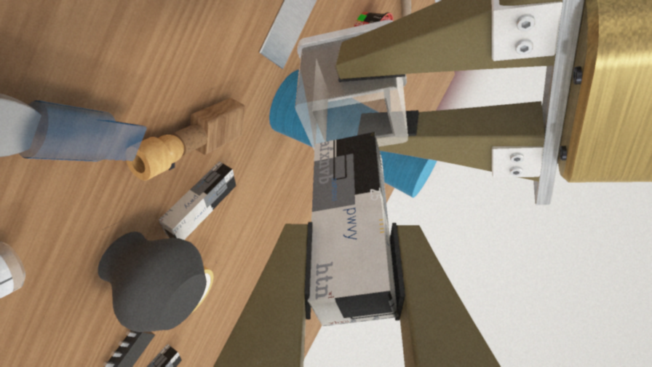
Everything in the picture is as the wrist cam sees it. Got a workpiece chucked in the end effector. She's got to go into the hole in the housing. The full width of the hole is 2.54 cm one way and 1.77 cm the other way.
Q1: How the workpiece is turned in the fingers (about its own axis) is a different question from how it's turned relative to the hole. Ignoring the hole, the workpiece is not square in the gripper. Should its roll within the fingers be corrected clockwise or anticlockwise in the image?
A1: Clockwise
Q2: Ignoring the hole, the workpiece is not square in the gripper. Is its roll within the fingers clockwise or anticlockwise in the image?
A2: Anticlockwise
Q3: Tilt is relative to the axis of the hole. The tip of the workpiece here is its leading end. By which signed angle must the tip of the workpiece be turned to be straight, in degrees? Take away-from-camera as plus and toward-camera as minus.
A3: -7.8°
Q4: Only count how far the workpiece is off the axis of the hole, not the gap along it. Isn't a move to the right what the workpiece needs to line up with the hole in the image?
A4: Yes
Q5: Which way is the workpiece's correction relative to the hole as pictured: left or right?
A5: Right
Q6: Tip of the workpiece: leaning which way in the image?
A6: Left
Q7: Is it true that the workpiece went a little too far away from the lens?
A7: No
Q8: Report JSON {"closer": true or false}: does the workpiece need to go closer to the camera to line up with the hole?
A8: {"closer": false}
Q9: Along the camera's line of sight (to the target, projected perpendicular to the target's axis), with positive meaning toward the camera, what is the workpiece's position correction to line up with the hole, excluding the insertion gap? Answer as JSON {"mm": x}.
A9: {"mm": -3}
